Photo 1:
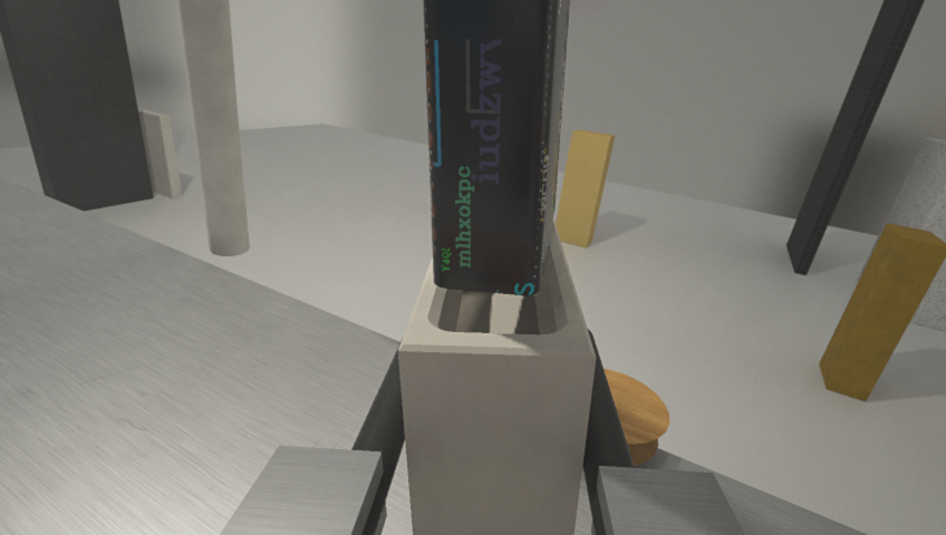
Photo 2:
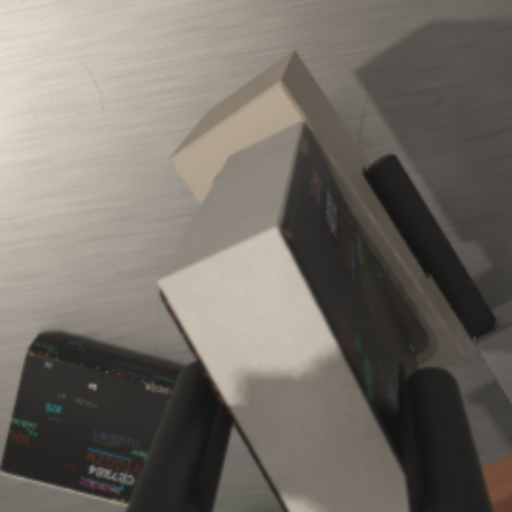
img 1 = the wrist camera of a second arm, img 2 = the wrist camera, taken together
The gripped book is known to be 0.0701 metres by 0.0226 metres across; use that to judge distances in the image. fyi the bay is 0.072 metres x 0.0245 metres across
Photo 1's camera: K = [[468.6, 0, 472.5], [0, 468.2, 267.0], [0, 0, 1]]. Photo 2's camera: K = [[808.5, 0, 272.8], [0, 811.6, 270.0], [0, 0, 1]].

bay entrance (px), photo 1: (498, 257)
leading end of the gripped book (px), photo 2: (325, 258)
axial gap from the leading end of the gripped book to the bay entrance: 4 mm
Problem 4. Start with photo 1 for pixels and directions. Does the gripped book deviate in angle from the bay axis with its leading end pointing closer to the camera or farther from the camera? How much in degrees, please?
1° closer
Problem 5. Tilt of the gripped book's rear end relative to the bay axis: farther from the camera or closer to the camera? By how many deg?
1° farther
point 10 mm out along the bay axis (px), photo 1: (499, 221)
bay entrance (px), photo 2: (327, 269)
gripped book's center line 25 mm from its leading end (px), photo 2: (323, 295)
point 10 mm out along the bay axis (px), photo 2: (327, 283)
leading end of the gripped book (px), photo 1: (507, 235)
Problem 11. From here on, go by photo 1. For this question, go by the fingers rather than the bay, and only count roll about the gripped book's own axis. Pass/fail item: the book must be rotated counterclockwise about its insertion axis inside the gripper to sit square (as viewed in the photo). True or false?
False
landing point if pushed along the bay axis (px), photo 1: (506, 251)
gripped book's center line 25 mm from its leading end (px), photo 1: (510, 141)
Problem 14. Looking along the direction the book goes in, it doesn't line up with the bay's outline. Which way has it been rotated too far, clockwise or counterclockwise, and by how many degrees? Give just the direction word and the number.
clockwise 8
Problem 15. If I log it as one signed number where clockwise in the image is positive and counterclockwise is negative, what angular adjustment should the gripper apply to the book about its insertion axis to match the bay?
-8°
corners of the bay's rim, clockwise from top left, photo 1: (463, 215), (536, 216), (559, 329), (434, 326)
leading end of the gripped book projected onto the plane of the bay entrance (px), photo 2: (325, 252)
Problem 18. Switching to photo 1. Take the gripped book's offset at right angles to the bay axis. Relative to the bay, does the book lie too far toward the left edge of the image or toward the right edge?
It lies too far toward the right edge.
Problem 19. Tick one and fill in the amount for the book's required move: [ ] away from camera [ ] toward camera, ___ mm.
Toward camera, 4 mm
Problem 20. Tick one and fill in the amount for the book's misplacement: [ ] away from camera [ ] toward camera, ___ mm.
Away from camera, 4 mm
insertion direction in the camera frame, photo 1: [0.00, 0.91, 0.41]
